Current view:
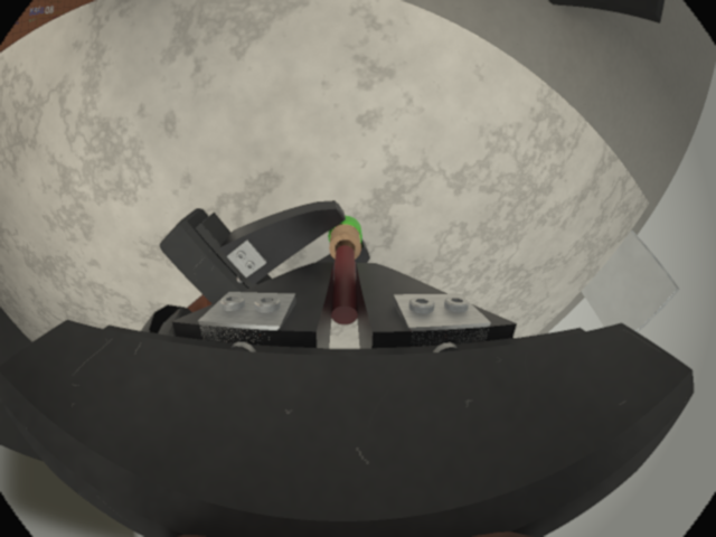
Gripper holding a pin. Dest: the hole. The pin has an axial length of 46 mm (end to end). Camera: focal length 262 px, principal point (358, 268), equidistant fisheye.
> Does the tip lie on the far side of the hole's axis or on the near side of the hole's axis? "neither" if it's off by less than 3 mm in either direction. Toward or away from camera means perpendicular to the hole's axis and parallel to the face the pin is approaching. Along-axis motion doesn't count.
neither
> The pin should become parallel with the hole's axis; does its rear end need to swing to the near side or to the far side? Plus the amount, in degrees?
0 deg
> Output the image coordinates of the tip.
(344, 253)
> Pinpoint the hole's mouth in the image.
(345, 248)
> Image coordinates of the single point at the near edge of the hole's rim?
(345, 240)
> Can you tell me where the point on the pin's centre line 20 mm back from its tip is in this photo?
(344, 276)
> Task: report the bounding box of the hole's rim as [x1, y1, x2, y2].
[335, 240, 354, 257]
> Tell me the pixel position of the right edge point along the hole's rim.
(354, 248)
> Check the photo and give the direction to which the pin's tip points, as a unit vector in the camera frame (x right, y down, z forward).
[-0.04, -0.55, 0.84]
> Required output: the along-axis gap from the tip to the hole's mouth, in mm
5.4 mm
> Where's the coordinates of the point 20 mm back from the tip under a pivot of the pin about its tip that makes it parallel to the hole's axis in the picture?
(344, 276)
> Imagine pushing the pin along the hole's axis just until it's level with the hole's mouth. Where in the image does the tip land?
(345, 248)
